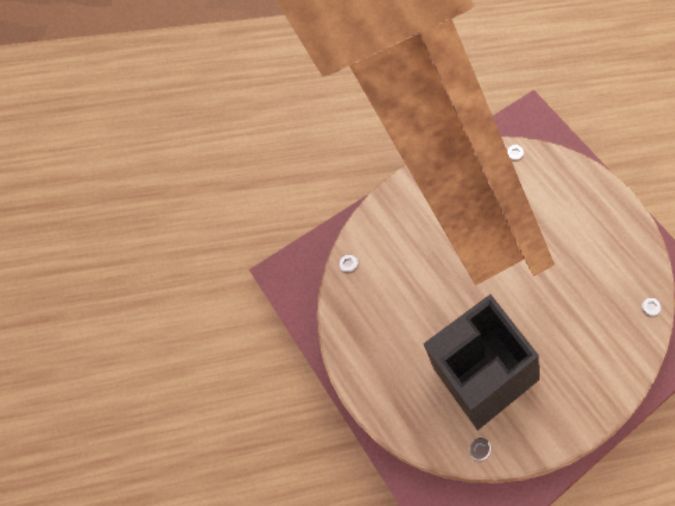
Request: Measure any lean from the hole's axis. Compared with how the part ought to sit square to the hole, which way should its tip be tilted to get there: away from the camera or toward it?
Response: Away from the camera
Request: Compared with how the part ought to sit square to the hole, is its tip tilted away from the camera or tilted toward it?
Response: Toward it
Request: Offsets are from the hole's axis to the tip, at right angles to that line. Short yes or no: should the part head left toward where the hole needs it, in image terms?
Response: Yes
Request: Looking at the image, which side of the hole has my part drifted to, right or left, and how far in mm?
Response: Right, 9.3 mm
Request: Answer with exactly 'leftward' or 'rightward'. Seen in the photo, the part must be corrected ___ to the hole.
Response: leftward
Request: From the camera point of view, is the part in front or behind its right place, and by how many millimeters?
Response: Behind, 2.3 mm
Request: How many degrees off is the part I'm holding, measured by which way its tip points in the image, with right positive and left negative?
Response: 11°
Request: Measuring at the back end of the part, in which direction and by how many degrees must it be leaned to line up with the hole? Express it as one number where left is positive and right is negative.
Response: -11°
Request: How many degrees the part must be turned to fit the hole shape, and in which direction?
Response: 12° counterclockwise
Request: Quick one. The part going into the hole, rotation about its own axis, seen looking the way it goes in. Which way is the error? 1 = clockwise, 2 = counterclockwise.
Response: 1
